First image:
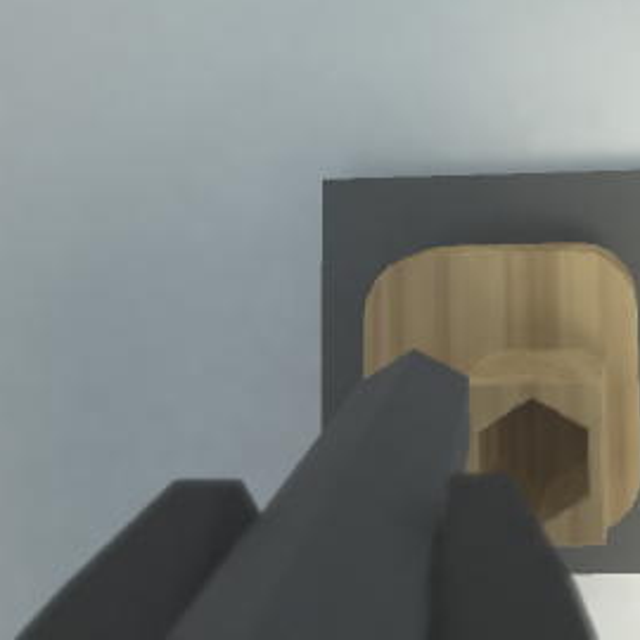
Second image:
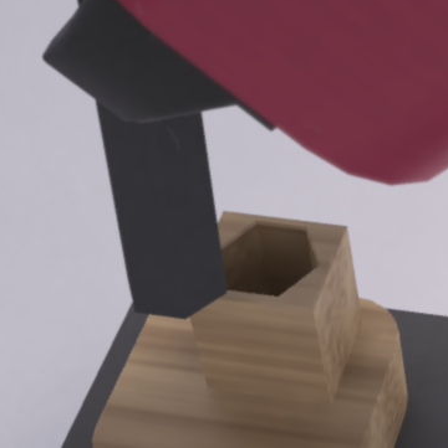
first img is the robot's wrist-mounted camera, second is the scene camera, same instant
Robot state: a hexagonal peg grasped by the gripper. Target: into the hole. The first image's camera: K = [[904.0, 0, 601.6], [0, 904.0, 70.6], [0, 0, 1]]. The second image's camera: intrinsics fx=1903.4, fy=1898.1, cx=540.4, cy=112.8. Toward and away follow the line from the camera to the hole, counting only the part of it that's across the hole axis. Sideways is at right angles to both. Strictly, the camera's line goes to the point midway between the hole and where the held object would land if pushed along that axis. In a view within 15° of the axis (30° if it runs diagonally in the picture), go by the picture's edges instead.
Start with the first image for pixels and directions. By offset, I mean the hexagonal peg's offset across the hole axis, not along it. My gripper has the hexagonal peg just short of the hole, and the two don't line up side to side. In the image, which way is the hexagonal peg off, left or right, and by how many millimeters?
Left, 16.9 mm
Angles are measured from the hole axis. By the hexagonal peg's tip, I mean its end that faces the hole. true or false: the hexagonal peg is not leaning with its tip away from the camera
false
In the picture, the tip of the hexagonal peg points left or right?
left
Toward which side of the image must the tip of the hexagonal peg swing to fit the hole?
Right
